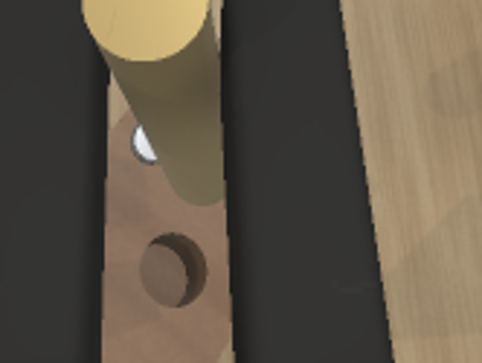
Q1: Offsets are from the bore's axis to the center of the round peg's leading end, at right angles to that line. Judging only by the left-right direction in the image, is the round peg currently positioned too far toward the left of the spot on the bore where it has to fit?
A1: Yes
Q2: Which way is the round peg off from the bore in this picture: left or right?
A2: left
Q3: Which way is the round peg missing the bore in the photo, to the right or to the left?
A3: It's missing it to the left.
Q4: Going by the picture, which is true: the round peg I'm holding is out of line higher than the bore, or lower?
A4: higher
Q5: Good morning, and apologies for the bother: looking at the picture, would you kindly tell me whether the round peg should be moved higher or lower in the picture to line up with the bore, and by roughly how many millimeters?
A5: Lower, by 8.1 mm
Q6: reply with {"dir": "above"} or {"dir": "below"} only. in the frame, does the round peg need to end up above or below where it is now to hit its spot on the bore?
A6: {"dir": "below"}
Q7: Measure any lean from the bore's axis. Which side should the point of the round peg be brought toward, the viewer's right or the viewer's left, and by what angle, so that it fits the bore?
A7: The viewer's left, 16°
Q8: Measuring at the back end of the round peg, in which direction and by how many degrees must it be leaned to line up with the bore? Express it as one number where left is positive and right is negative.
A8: -16°
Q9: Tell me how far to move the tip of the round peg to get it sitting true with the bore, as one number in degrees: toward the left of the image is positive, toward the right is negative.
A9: 16°
